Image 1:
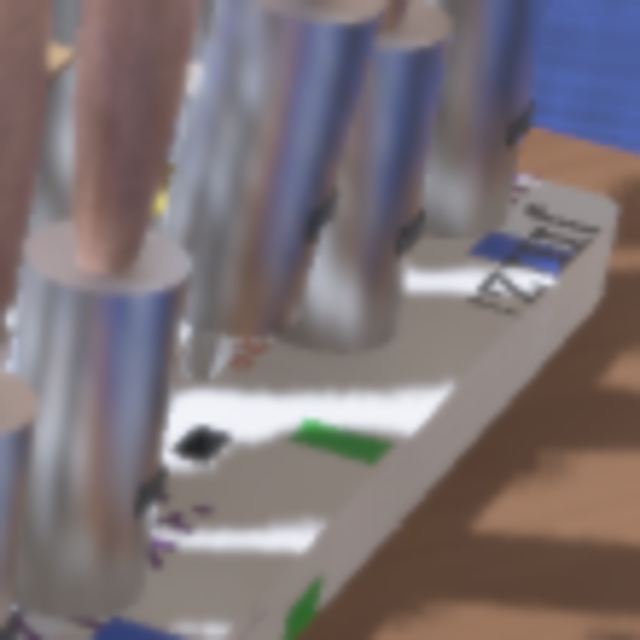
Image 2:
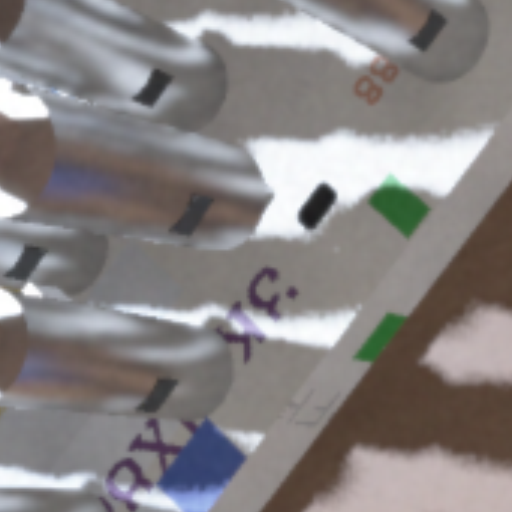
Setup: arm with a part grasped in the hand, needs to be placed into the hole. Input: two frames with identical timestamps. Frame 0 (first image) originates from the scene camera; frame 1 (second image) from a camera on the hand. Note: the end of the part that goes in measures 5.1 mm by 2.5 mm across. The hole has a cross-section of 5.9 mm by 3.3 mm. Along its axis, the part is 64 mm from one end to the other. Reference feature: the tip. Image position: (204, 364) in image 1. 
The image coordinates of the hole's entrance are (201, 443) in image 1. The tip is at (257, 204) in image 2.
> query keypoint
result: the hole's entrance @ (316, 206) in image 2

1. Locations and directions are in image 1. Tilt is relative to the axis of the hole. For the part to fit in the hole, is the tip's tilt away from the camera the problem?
Yes
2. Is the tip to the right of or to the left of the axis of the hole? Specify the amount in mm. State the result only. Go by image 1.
0.6 mm left
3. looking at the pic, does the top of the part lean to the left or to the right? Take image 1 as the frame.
right
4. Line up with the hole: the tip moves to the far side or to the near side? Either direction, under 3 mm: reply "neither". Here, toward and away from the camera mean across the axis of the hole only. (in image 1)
neither
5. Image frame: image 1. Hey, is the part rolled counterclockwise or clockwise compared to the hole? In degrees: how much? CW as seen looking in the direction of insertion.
1° counterclockwise
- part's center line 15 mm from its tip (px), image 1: (253, 179)
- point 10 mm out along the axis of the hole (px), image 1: (220, 318)
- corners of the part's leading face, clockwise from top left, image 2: (261, 178), (279, 192), (253, 230), (236, 216)
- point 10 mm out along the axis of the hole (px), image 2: (248, 182)
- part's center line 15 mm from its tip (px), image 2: (144, 180)
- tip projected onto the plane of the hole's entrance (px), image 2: (306, 220)
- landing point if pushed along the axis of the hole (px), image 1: (191, 454)
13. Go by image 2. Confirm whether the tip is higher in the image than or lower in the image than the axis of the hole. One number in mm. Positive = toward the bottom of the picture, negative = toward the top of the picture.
1.9
